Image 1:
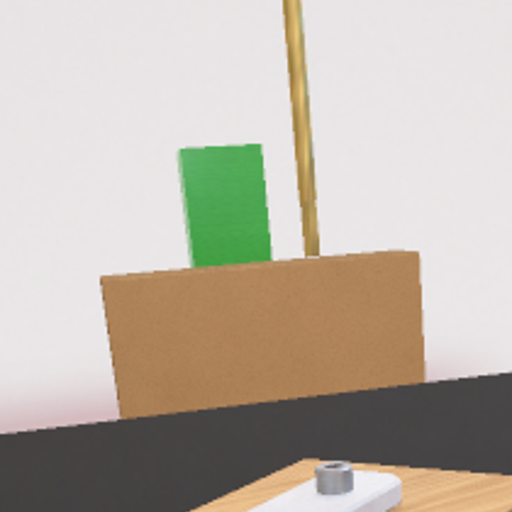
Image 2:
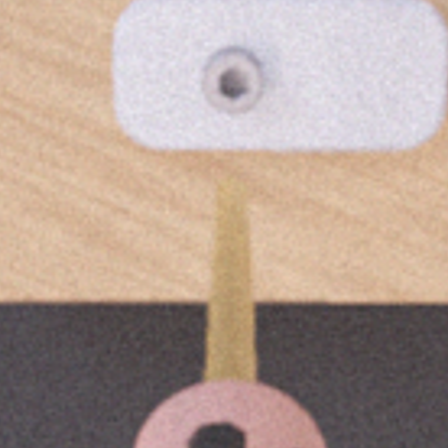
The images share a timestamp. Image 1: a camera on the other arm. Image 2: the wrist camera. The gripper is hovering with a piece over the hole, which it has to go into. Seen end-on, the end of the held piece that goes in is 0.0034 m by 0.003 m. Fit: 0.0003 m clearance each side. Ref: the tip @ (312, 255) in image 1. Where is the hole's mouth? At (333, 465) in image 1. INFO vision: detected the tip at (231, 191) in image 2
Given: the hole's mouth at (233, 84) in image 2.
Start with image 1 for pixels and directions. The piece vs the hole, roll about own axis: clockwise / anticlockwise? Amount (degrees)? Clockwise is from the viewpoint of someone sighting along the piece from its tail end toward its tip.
Hard to tell from this view: somewhere between 6.0° clockwise and 22.0° anticlockwise. I'd look again from closer, or from another side.
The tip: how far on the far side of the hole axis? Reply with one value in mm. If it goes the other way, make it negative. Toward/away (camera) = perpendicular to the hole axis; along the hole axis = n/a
+1
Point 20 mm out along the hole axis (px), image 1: (325, 367)
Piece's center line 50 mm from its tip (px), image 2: (230, 411)
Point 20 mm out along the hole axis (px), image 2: (232, 126)
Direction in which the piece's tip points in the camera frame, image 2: [0.00, -0.35, 0.94]
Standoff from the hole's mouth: 41 mm
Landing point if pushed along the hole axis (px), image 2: (232, 93)
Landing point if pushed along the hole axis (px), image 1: (329, 465)
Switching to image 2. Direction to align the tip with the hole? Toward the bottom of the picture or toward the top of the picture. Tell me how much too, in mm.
Up, 1 mm
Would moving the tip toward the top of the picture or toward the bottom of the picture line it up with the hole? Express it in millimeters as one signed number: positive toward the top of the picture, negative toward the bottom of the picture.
+1
